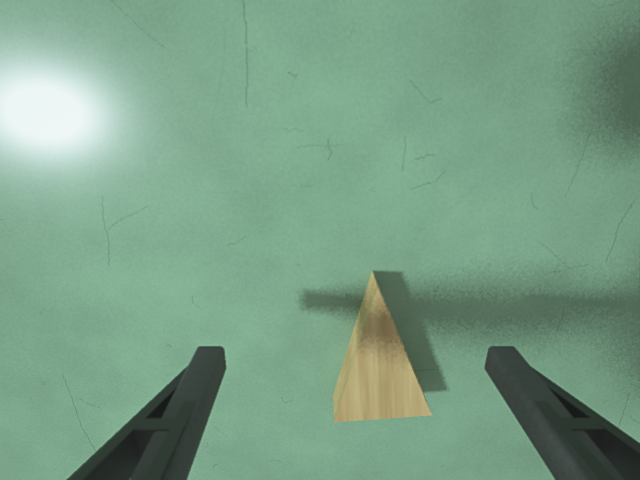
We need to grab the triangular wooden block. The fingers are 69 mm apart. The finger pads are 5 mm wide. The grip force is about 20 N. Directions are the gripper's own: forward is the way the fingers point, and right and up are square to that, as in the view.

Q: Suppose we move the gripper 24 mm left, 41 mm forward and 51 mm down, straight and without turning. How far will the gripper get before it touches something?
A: About 34 mm

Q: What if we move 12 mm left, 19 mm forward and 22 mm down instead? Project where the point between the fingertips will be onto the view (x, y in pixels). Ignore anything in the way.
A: [313, 373]

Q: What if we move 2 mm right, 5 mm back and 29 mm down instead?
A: [361, 455]

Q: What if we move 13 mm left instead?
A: [305, 357]

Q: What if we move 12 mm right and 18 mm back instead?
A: [419, 412]

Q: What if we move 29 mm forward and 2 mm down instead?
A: [346, 305]
